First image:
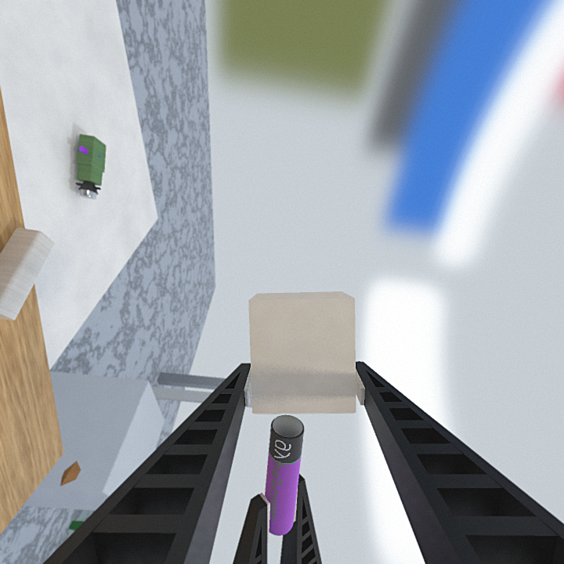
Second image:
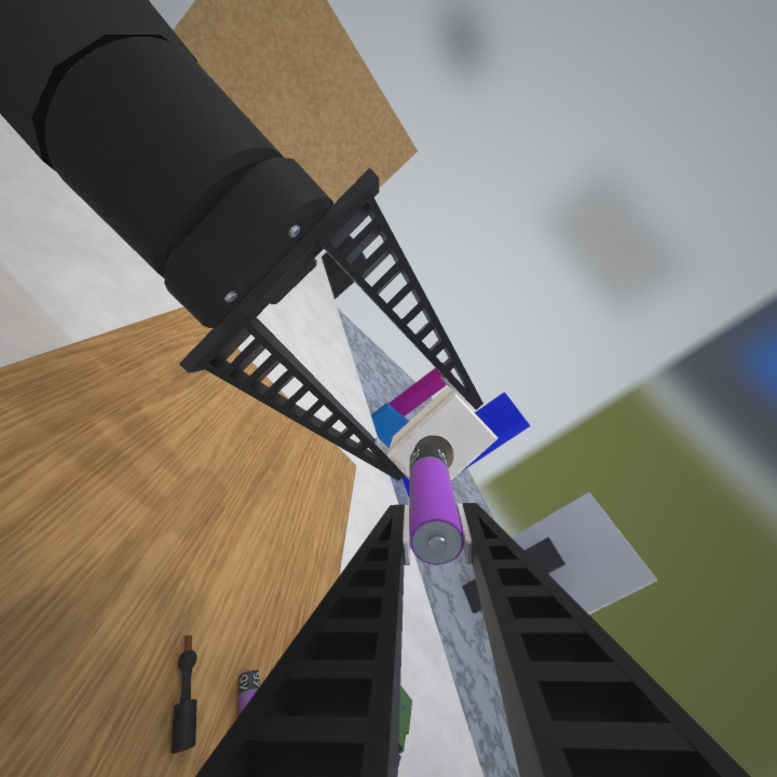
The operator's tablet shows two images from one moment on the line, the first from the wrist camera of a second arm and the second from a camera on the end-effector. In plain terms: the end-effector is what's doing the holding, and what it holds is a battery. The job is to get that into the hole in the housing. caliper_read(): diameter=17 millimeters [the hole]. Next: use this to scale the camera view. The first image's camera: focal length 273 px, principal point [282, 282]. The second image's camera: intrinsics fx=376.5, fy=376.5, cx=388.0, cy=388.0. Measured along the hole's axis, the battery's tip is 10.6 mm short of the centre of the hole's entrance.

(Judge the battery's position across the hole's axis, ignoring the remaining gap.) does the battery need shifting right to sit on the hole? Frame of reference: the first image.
yes
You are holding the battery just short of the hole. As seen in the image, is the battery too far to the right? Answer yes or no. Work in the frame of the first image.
No
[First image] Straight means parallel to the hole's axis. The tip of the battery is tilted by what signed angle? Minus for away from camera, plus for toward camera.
+9°
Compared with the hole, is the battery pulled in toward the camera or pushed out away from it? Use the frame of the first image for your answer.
Pulled in
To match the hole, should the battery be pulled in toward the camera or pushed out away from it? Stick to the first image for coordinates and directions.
Pushed out
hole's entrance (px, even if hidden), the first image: [291, 399]
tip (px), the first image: [287, 425]
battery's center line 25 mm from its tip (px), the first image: [282, 474]
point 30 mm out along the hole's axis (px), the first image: [293, 465]
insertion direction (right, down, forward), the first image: [-0.03, -1.00, -0.06]
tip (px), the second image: [427, 460]
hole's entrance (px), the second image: [433, 455]
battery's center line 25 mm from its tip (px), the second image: [431, 493]
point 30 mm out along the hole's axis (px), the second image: [437, 476]
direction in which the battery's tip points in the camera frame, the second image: [0.05, -0.25, 0.97]
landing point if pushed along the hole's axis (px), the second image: [426, 454]
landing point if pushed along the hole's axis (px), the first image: [287, 401]
